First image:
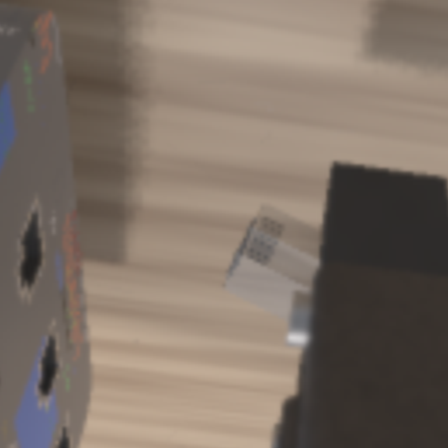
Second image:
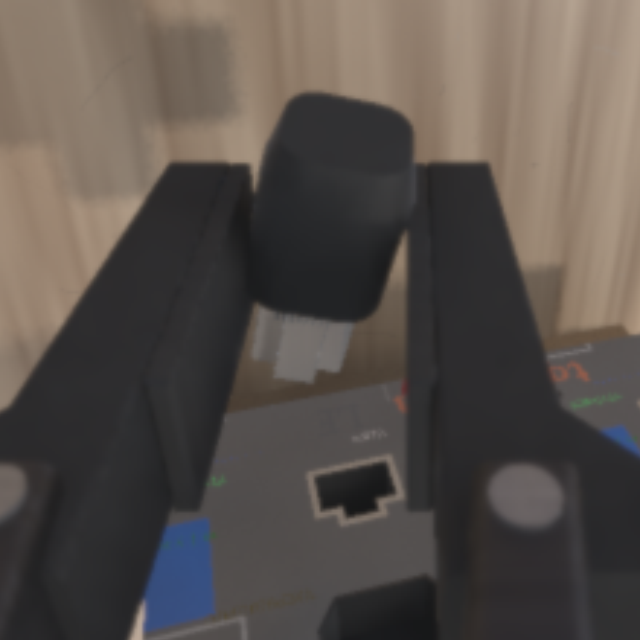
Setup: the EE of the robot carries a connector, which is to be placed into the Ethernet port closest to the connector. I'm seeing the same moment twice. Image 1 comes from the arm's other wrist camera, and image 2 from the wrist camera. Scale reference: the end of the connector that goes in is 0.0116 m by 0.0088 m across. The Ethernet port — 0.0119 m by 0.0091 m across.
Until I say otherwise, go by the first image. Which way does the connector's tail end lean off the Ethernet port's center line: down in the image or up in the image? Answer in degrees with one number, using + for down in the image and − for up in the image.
19
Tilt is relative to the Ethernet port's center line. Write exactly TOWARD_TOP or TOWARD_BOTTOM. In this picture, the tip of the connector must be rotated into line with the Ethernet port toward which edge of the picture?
TOWARD_BOTTOM
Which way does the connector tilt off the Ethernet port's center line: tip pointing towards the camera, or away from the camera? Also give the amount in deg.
Away, 3°
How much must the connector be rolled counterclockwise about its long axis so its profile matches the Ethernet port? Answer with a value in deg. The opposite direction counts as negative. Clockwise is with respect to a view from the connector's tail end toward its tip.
15
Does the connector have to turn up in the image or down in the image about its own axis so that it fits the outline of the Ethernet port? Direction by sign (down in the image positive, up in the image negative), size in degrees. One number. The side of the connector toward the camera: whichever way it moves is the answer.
15
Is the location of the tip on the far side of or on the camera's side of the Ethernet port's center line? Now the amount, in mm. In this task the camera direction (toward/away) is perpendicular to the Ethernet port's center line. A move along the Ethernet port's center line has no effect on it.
Camera's side, 5 mm
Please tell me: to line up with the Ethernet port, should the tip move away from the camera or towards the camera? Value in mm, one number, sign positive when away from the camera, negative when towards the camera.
5
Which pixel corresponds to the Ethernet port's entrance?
(32, 250)
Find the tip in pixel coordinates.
(243, 245)
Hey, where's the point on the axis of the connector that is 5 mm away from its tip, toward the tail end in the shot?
(275, 261)
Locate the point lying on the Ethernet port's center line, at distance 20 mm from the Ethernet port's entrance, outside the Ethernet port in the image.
(173, 268)
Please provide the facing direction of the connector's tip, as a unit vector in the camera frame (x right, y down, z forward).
[-0.90, -0.44, 0.02]
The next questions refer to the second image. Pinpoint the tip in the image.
(298, 345)
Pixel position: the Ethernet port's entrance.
(354, 485)
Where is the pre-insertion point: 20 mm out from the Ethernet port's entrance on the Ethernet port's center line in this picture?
(350, 391)
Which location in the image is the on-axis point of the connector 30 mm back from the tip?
(335, 187)
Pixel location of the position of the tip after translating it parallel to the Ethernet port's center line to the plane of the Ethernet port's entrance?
(312, 493)
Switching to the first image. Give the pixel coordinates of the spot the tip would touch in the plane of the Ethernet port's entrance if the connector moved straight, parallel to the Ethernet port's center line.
(28, 217)
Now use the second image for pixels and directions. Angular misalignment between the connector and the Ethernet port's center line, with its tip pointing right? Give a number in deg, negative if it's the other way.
-11
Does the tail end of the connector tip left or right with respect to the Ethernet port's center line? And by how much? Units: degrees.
Right, 11°
